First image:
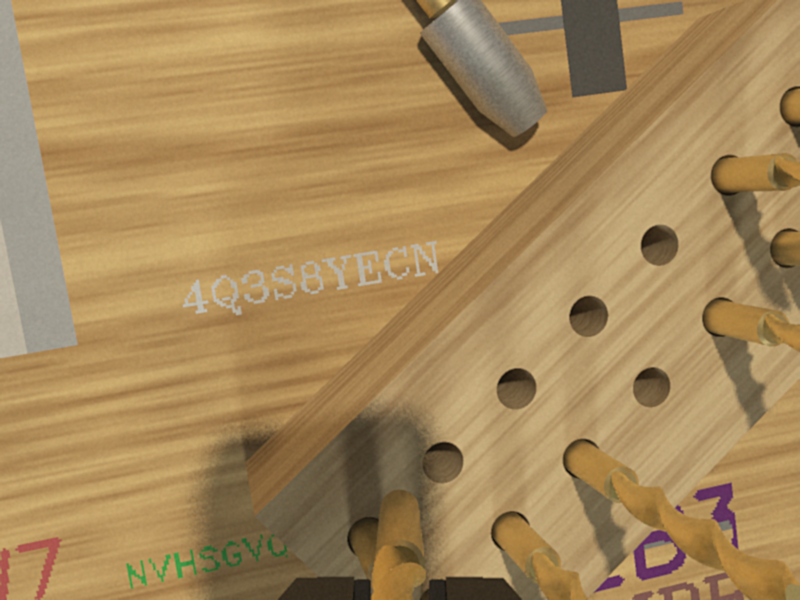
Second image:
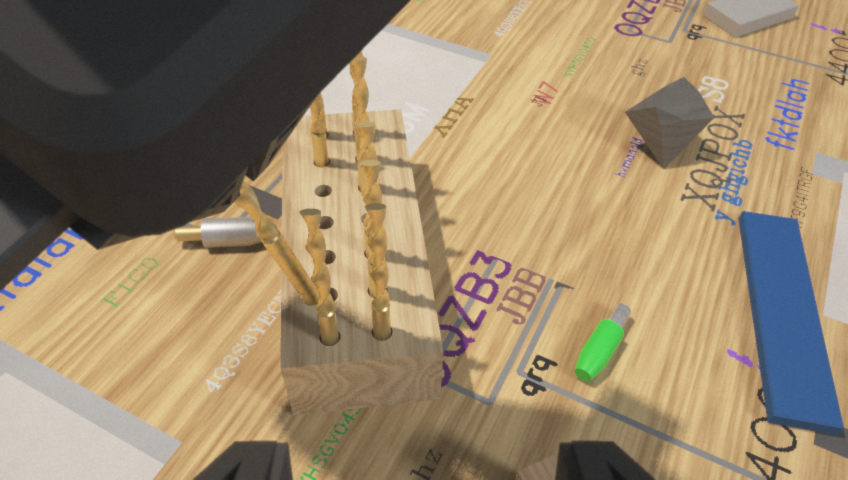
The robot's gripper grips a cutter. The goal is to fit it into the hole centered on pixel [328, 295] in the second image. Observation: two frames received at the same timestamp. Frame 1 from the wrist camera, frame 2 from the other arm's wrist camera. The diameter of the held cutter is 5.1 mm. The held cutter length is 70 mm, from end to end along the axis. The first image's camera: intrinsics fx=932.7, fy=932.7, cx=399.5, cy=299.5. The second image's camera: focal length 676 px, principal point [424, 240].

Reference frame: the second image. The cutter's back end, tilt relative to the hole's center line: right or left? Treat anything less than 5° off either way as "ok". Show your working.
Leading end at [313, 299]
30 mm back along its center line: [272, 238]
If it were straight, that would be at [300, 228]
The difference has a component of 29.8 px left
At about 4.03 px/mm, that's 29.8 / 4.03 = 7.4 mm
Its back end leans asin(7.4 / 30) = 14° that way, so its leading end points right
=> Left
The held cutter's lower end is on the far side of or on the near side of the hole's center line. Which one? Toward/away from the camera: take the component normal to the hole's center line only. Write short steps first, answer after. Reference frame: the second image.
The second image: leading end at [313, 299], hole at [328, 295]
The first image: leading end at [399, 508], hole at [443, 462]
Let g be the gap along the axis, d the offset away from the second image's camera, and s the offset to the right in the second image
s ≈ -4.5 mm
In the second image it looks -0.4 mm out along the axis: 0.6 g + 0.8 d + 0.01 s = -0.4
In the first image it looks -8.4 mm across the axis (right is positive): 0.99 d + 0.12 s = -8.4
Solving: g = 10.0 mm, d = -7.9 mm
=> Near side
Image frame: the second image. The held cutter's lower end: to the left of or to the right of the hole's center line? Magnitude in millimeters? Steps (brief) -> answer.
Leading end at [313, 299], hole at [328, 295]
Gap along the axis ≈ 9.9 mm
Pushed straight in, it lands at [316, 318]
Its miss has a component of 15.0 px left
Scale that way ≈ 3.35 px/mm
Offset = 15.0 / 3.35 = 4.5 mm
=> Left, 4.5 mm
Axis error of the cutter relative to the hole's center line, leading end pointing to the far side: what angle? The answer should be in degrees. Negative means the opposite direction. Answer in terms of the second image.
2
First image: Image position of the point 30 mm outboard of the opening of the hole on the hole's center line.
[509, 532]
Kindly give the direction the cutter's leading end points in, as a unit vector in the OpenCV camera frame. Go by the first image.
[0.00, 0.04, 1.00]
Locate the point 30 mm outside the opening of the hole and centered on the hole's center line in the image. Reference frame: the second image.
[318, 229]
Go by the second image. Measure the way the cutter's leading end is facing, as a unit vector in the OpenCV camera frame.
[0.22, 0.58, 0.79]
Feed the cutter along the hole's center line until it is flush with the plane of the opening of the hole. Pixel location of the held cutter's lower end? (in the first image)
[385, 486]
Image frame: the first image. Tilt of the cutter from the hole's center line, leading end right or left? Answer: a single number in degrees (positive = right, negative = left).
12
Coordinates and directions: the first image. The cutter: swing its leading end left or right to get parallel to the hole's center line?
Left
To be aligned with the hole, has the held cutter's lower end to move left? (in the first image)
No
